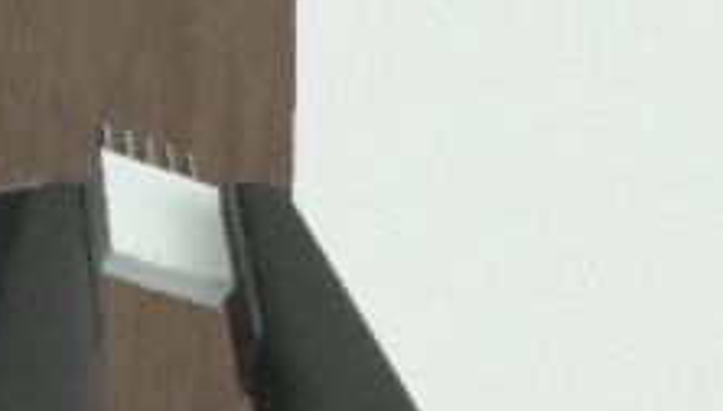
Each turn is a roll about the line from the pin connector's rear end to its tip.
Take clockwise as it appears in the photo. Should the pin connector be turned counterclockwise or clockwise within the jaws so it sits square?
counterclockwise

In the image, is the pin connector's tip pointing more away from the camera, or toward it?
away

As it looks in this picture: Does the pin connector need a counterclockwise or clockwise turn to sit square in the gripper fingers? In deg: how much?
counterclockwise, 23°
